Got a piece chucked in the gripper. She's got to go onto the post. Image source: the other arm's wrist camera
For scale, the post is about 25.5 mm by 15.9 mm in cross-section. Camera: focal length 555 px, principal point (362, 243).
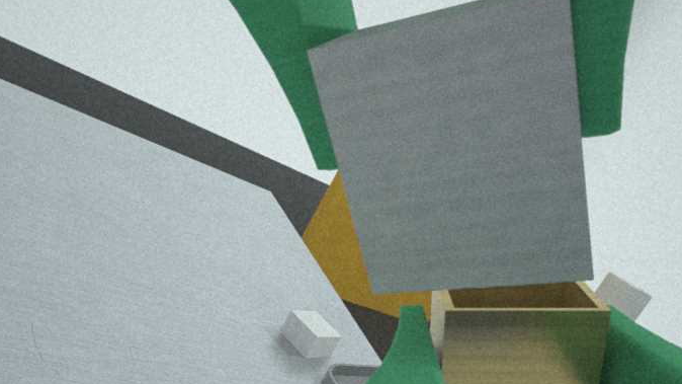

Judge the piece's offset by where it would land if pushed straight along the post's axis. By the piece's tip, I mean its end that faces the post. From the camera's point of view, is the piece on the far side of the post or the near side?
The near side

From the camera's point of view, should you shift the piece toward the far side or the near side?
The far side

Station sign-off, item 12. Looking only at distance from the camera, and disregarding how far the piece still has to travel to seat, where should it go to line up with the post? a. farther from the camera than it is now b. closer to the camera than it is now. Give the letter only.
a

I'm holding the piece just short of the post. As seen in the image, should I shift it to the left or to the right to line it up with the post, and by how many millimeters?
To the right, 5.3 mm

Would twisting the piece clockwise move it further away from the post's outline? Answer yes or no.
Yes

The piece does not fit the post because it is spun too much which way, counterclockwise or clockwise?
clockwise

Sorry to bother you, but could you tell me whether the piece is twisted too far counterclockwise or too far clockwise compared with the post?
Clockwise

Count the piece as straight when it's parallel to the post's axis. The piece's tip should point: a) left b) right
a

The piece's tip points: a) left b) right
b

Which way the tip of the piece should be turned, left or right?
It should be turned to the left.

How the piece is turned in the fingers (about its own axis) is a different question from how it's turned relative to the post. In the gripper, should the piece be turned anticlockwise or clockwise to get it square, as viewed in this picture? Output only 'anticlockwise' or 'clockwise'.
clockwise

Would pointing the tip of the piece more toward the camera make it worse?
No
